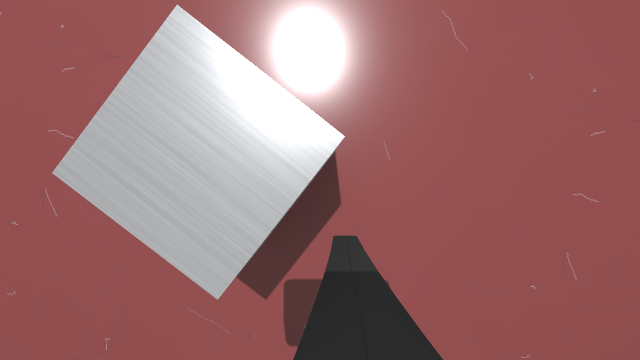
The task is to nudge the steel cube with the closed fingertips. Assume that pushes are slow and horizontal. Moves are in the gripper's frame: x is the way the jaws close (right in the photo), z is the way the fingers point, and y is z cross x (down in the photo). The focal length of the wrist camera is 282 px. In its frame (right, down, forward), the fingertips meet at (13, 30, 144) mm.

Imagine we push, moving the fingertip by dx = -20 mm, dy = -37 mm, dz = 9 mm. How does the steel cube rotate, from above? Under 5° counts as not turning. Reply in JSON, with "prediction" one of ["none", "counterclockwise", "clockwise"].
{"prediction": "counterclockwise"}

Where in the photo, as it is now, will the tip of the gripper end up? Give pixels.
(305, 163)

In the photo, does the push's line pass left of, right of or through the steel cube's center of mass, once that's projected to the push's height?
Right of it
